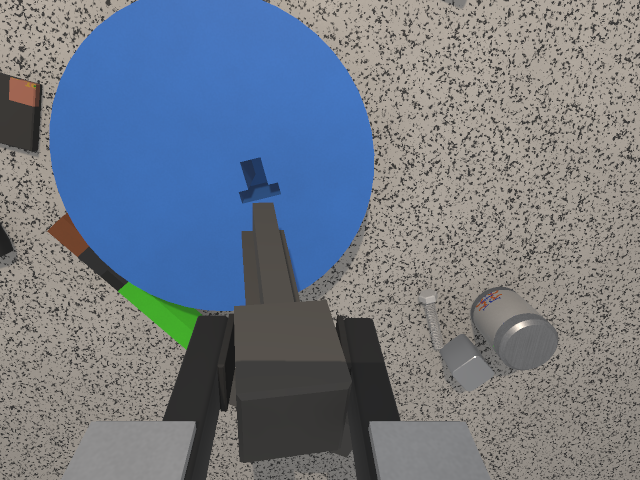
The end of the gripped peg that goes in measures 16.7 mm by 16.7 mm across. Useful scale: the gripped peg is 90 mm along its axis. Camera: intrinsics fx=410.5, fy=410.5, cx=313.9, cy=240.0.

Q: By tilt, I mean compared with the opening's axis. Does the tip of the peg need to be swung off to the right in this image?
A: Yes.
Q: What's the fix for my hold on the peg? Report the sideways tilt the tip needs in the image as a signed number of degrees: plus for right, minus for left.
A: 8°
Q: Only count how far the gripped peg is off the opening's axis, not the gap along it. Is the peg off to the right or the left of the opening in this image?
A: The right
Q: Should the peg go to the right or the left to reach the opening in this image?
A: The left
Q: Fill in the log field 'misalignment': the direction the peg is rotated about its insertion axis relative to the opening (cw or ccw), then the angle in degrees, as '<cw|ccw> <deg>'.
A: cw 16
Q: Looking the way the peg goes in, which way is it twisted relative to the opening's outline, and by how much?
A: Clockwise, 16°
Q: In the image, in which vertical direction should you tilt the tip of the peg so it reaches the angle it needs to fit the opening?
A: Down
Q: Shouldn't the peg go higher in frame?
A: Yes
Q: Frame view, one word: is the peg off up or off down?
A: down
